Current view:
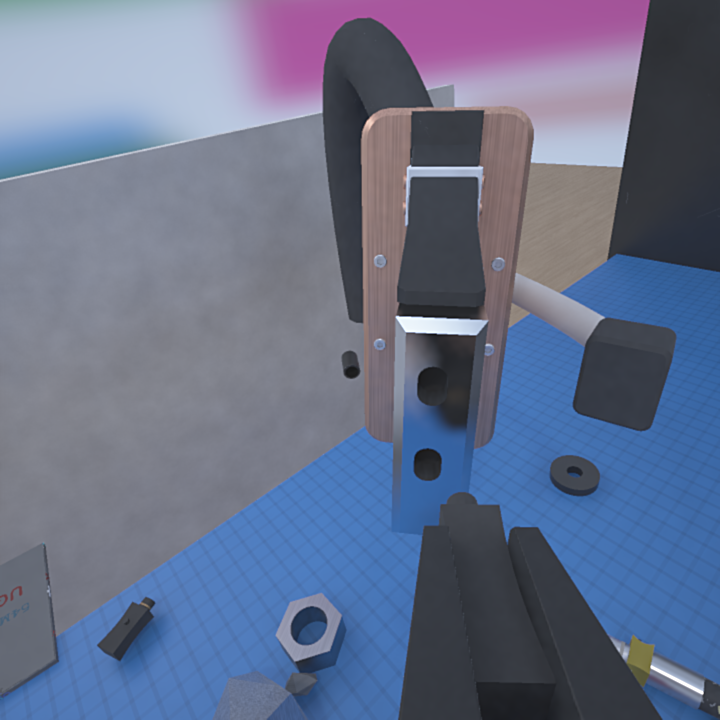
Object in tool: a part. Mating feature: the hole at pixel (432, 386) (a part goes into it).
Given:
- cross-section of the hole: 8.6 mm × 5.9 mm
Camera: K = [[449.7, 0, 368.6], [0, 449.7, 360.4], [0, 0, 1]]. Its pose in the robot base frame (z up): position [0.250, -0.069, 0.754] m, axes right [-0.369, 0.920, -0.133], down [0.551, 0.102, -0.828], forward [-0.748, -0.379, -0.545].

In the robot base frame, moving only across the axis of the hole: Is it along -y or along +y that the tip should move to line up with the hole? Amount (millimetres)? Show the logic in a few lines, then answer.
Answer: Move right ≈ -4.7 mm, along [-0.25, 0.97, -0.02]
Move farther from the camera ≈ -16.7 mm, along [0.16, 0.02, -0.99]
y: -4.7 × 0.97 + -16.7 × 0.02 = -4.9 mm
Final answer: -y, 4.9 mm

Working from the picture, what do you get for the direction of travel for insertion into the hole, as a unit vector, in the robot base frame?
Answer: [-0.96, -0.25, -0.15]

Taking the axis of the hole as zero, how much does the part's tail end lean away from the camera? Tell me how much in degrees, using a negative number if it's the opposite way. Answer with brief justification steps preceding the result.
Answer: Tip at [460, 508]
30 mm back along its center line: [500, 696]
If it were straight, that would be at [471, 691]
The difference has a component of 3.8 px farther from the camera
At about 5.07 px/mm, that's 3.8 / 5.07 = 0.7 mm
Its tail end leans asin(0.7 / 30) = 1° that way, so its tip points closer to the camera
Final answer: +1

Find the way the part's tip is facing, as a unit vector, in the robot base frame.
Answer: [-0.92, -0.36, -0.13]

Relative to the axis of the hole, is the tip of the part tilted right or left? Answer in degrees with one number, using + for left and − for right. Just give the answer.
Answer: +7

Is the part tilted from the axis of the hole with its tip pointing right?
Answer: No

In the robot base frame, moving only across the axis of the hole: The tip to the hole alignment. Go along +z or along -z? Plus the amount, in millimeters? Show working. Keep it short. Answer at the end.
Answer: Move right ≈ -4.7 mm, along [-0.25, 0.97, -0.02]
Move farther from the camera ≈ -16.7 mm, along [0.16, 0.02, -0.99]
z: -4.7 × -0.02 + -16.7 × -0.99 = 16.6 mm
Final answer: +z, 16.6 mm

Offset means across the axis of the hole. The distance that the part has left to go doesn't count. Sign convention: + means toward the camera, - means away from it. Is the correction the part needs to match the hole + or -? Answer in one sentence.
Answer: The correction is +.

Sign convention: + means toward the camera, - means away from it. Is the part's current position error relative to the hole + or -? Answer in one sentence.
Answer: The error is -.

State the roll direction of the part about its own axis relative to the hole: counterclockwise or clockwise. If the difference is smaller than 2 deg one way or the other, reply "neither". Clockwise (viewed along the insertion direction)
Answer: neither

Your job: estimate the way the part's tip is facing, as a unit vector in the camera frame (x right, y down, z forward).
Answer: [0.02, -0.44, 0.90]

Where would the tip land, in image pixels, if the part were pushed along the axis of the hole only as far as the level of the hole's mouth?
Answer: [457, 457]
